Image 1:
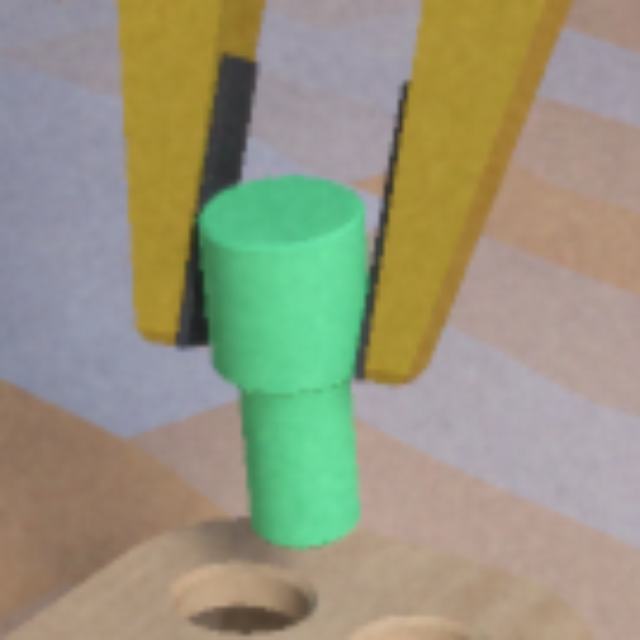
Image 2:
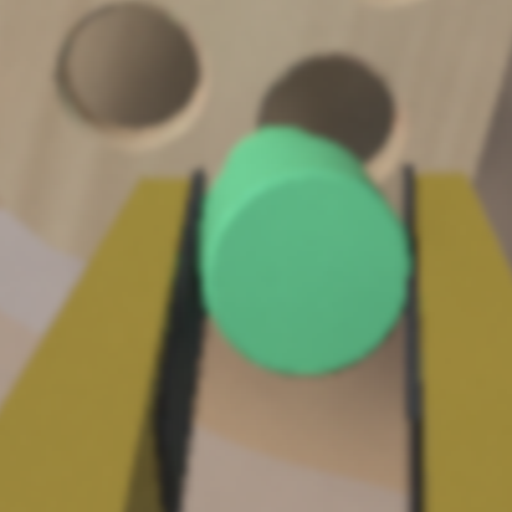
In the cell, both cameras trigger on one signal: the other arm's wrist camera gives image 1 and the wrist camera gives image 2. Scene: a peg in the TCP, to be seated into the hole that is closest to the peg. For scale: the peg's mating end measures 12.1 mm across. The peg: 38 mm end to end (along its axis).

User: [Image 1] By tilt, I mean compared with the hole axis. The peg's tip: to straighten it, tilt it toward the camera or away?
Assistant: Toward, by 5°.

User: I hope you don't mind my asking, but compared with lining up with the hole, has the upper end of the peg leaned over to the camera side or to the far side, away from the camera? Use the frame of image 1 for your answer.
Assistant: Camera side

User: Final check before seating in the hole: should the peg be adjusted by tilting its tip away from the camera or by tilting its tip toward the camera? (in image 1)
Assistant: It should be adjusted by tilting its tip 5° toward the camera.

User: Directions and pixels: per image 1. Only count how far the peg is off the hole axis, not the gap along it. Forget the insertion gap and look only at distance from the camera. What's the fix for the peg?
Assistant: Move it toward the camera.

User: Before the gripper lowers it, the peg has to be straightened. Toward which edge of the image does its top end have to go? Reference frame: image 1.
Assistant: Right

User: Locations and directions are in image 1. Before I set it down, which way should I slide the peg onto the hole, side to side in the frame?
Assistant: Left

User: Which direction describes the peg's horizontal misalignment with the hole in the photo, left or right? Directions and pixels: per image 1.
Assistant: Right

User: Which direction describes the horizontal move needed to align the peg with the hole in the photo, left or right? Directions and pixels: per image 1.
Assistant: Left
